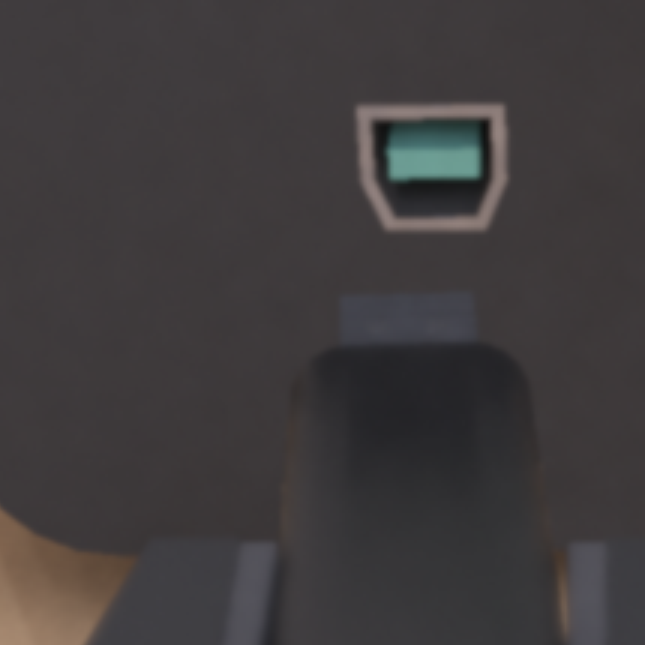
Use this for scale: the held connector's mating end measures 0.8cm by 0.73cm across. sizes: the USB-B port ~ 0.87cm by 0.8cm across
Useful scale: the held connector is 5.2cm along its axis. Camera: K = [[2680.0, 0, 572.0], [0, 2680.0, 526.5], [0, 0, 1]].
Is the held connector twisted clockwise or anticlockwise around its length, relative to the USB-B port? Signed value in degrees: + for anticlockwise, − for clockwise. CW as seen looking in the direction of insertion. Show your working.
Across its leading end, its midline runs from x=343, y=350 to x=473, y=346
Matched to the USB-B port, that would run from x=343, y=351 to x=473, y=345
So it's rolled about 1° clockwise
So: -1
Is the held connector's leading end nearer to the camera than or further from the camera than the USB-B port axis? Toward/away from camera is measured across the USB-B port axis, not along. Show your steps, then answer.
Leading end at x=408, y=348, USB-B port at x=433, y=168
Gap along the axis ≈ 31.1 mm
Pushed straight in, it lands at x=431, y=136
Its miss has a component of 31.7 px nearer to the camera
Scale that way ≈ 12.75 px/mm
Offset = 31.7 / 12.75 = 2.5 mm
So: nearer
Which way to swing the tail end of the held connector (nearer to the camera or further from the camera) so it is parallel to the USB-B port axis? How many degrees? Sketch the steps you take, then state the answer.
Leading end at x=408, y=348
30 mm back along its center line: x=416, y=560
If it were straight, that would be at x=379, y=628
The difference has a component of 68.4 px nearer to the camera
At about 15.88 px/mm, that's 68.4 / 15.88 = 4.3 mm
Its tail end leans asin(4.3 / 30) = 8° that way, so its leading end points further from the camera
So: further, 8°
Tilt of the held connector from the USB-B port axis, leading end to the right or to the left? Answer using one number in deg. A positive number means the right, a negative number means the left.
-3
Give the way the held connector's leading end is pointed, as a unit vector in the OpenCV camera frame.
[-0.07, -0.42, 0.90]
